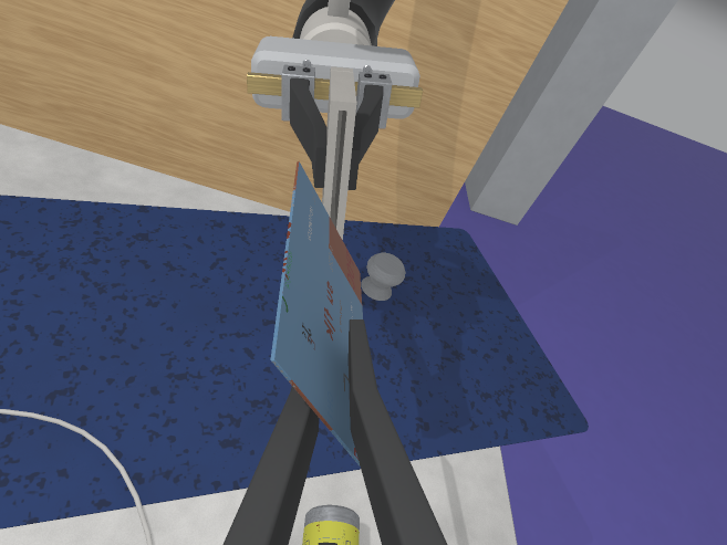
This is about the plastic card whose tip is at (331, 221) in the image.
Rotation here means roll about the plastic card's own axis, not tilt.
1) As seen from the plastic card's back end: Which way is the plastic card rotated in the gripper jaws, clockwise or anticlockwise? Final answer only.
anticlockwise
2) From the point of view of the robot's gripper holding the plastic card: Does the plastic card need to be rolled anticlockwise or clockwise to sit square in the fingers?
clockwise
